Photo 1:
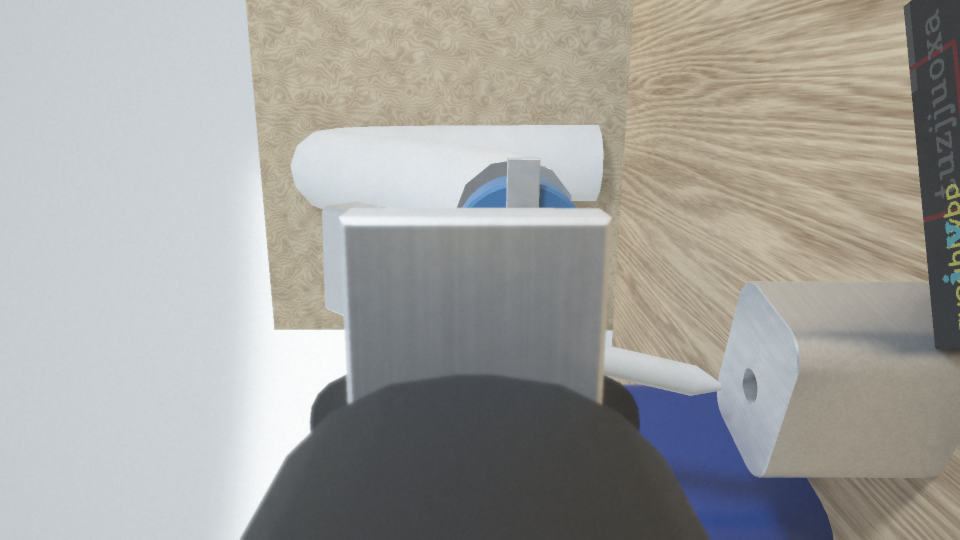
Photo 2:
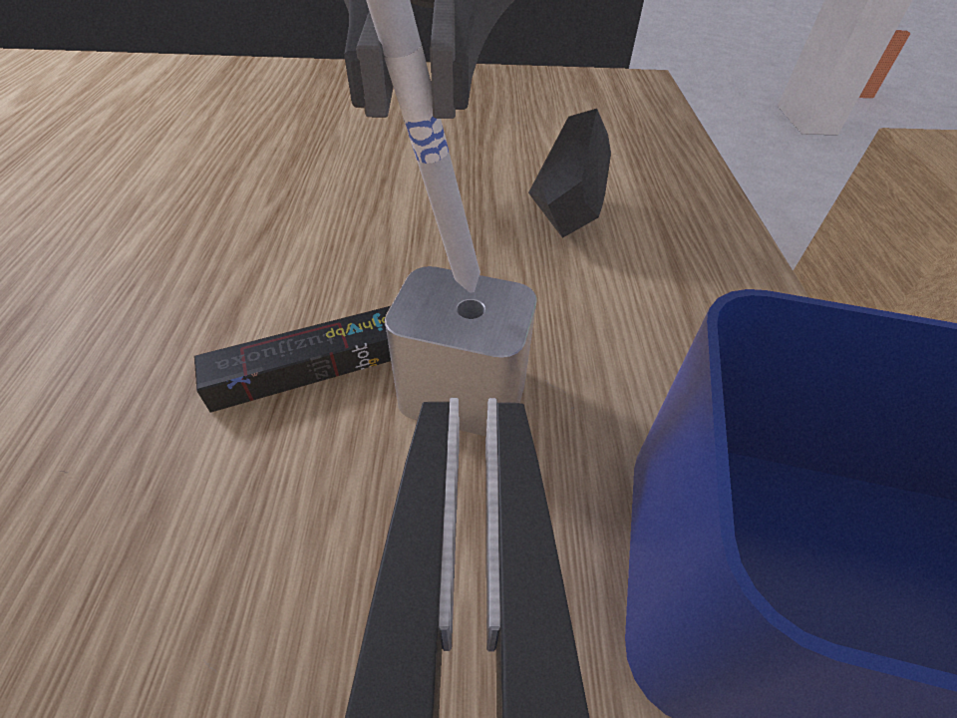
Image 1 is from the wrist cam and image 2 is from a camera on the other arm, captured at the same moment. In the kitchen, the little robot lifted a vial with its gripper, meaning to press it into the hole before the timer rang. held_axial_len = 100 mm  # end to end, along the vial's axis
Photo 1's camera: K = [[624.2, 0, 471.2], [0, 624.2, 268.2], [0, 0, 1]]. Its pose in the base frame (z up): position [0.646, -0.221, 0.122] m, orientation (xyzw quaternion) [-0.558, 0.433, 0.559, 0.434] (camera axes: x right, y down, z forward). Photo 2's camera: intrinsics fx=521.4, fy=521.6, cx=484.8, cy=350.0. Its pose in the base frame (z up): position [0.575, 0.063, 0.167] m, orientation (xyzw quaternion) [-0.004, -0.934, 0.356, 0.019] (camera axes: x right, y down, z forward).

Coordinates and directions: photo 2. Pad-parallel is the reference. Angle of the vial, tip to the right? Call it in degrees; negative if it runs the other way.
12

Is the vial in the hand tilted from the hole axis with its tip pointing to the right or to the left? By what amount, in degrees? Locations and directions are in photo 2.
12° right

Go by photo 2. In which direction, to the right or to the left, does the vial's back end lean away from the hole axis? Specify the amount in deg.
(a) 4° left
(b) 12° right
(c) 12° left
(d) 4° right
c

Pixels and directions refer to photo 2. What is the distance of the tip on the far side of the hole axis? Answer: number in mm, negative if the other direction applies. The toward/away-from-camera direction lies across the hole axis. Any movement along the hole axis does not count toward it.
0.1

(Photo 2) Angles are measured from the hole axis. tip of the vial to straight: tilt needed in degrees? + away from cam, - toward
-4°

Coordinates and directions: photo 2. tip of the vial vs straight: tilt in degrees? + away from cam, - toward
+4°

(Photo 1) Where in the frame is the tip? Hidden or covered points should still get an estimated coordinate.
x=720, y=386

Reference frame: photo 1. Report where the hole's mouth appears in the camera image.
x=749, y=386

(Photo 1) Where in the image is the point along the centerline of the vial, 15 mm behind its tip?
x=666, y=374

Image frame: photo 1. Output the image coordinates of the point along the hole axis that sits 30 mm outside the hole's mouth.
x=639, y=385

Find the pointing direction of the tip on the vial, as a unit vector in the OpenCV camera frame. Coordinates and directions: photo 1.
[0.97, 0.22, -0.02]

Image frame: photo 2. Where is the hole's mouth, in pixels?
x=470, y=308

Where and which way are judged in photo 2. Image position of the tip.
x=471, y=290

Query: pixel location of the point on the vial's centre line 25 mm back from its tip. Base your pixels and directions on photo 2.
x=454, y=230

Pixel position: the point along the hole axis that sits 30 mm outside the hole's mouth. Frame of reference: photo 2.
x=472, y=234

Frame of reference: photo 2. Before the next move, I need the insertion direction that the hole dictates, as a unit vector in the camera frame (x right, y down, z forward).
[-0.03, 0.67, 0.75]

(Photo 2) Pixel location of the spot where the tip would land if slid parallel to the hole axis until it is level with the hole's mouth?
x=471, y=308

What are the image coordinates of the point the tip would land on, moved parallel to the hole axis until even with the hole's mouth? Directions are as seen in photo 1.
x=749, y=386

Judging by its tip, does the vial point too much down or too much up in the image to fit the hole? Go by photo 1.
down

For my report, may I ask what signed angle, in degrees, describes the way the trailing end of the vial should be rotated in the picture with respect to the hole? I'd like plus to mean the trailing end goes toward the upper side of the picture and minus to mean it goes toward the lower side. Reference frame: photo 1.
-13°
